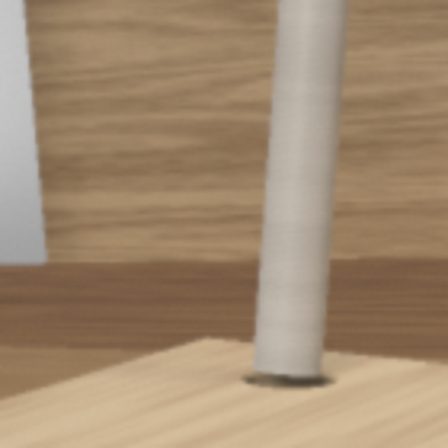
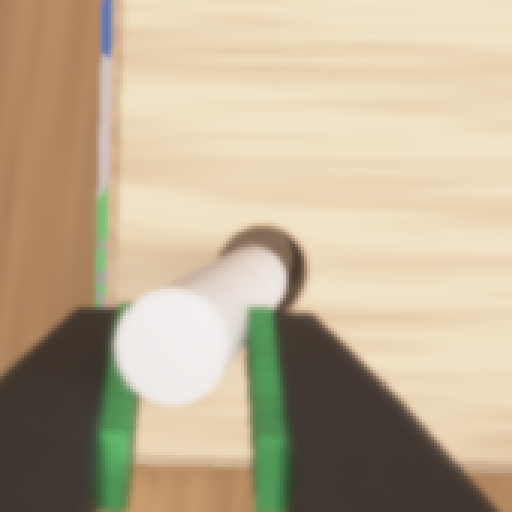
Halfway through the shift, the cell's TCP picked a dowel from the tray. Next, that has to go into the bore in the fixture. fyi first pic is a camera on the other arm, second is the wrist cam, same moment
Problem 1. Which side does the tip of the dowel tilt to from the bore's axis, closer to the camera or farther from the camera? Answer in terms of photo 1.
Closer

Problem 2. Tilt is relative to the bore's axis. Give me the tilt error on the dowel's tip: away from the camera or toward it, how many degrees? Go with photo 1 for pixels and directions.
Toward the camera, 5°

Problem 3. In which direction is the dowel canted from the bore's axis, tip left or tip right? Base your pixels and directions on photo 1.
Left

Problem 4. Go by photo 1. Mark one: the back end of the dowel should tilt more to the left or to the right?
left

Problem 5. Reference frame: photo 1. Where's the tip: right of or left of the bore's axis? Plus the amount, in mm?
0 mm

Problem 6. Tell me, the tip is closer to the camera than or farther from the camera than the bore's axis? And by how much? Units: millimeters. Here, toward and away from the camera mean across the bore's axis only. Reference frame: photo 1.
Farther, 1 mm

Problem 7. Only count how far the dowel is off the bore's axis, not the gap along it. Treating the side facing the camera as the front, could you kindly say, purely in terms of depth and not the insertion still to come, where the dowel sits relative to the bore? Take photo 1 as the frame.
Behind it

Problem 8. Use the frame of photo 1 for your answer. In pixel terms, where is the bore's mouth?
(290, 378)

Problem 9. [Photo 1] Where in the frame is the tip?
(287, 371)

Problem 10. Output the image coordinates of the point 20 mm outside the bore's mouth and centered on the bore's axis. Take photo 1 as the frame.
(291, 190)

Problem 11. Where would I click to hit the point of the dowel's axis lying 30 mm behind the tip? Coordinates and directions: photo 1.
(308, 87)

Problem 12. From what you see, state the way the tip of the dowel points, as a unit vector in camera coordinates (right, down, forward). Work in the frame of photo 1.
[-0.08, 0.99, 0.12]

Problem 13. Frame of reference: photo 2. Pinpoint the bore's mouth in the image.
(262, 271)

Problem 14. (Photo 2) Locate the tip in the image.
(252, 280)

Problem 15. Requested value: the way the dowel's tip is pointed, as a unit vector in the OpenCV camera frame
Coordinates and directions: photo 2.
[0.12, 0.15, 0.98]

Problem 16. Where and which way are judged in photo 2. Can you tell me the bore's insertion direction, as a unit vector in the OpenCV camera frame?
[0.01, 0.13, 0.99]

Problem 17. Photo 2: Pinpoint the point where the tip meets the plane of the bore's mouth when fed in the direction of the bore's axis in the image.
(252, 279)

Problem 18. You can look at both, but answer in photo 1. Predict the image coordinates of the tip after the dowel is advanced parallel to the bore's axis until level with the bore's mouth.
(287, 376)

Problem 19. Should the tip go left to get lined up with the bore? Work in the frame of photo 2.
No

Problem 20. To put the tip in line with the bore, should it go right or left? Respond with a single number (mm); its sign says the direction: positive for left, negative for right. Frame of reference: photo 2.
-1

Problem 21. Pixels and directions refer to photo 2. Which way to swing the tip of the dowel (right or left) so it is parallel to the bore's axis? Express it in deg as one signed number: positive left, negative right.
+6

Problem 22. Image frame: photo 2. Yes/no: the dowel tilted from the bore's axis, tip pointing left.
No
